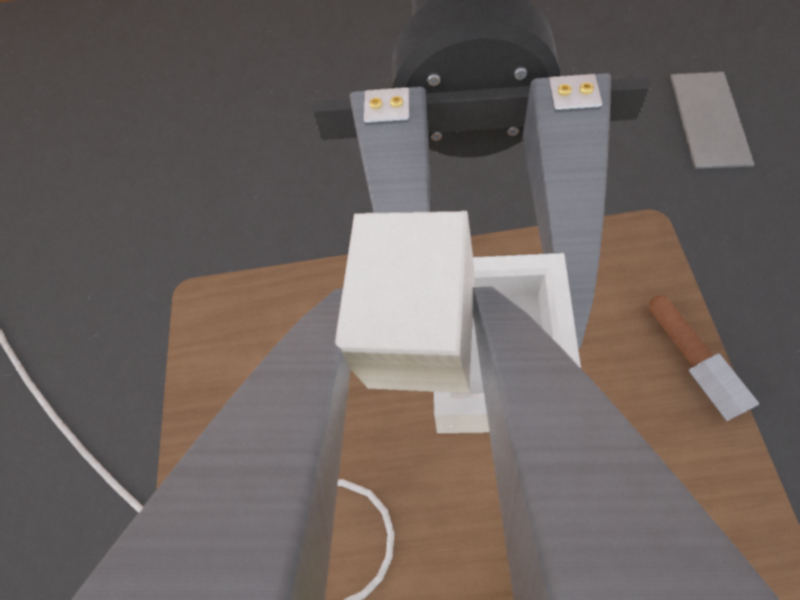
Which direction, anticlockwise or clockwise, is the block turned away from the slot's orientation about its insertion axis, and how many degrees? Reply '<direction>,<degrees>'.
clockwise,6
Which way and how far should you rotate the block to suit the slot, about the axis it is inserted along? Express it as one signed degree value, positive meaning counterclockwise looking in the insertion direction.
+6°
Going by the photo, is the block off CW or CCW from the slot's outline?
It's off 6° CW.
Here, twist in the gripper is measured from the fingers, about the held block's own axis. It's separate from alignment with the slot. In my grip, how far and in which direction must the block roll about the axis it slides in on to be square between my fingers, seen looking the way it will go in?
6° counterclockwise
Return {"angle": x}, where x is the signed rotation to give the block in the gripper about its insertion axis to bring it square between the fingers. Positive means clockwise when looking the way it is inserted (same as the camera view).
{"angle": -6}
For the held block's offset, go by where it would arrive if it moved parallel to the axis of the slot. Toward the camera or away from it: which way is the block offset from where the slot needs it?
Toward
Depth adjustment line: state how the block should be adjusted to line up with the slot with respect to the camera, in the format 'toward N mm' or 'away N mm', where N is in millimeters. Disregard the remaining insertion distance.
away 6.9 mm
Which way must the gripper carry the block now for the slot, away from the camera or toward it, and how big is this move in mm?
Away from the camera, 6.9 mm.
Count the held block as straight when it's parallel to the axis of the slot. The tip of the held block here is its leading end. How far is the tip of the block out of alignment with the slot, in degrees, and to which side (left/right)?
5 degrees, right
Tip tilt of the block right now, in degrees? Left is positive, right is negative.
-5°
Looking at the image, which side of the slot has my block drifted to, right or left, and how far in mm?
Left, 21.8 mm
